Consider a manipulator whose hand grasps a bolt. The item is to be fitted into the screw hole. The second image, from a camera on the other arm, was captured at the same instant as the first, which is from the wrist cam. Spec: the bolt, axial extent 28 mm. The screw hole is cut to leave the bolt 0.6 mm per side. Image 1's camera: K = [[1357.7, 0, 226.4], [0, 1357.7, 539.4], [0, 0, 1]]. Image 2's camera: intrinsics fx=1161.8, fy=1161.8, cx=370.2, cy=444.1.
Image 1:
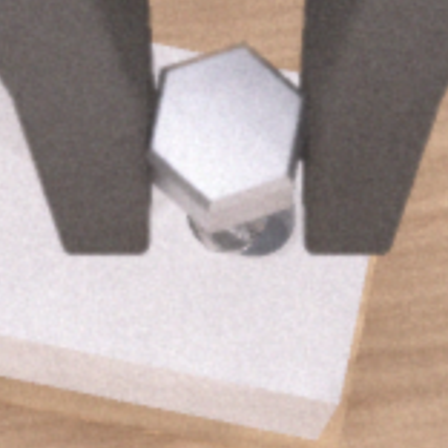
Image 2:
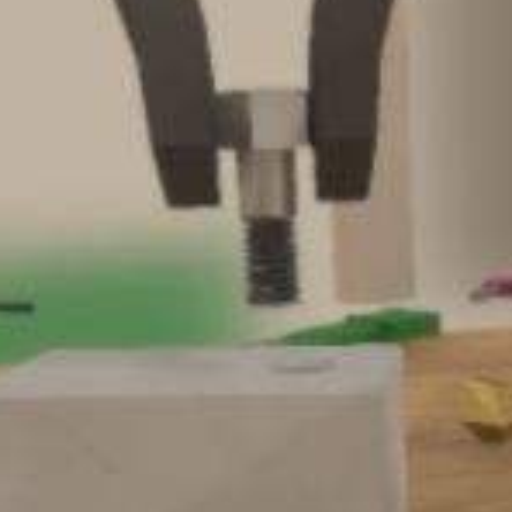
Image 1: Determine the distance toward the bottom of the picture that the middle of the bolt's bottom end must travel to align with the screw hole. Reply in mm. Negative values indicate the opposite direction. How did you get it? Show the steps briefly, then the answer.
Tip at (226, 216), screw hole at (254, 212)
Gap along the axis ≈ 9.2 mm
Pushed straight in, it lands at (226, 239)
Its miss has a component of 26.6 px toward the bottom of the picture
Scale that way ≈ 9.27 px/mm
Offset = 26.6 / 9.27 = 2.9 mm
Answer: -2.9
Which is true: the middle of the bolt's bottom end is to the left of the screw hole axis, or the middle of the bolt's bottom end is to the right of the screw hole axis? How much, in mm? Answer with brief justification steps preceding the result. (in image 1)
Tip at (226, 216), screw hole at (254, 212)
Gap along the axis ≈ 9.2 mm
Pushed straight in, it lands at (226, 239)
Its miss has a component of 27.9 px to the left
Scale that way ≈ 9.34 px/mm
Offset = 27.9 / 9.34 = 3.0 mm
Answer: left, 3.0 mm
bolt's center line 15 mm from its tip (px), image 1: (226, 170)
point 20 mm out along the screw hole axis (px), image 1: (259, 153)
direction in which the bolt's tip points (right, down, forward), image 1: [0.00, 0.03, 1.00]
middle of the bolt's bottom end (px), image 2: (274, 304)
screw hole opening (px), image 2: (299, 365)
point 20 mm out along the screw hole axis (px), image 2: (291, 220)
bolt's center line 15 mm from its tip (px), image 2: (267, 190)
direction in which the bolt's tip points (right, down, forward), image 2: [0.04, 0.97, 0.26]
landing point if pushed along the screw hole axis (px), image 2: (278, 370)
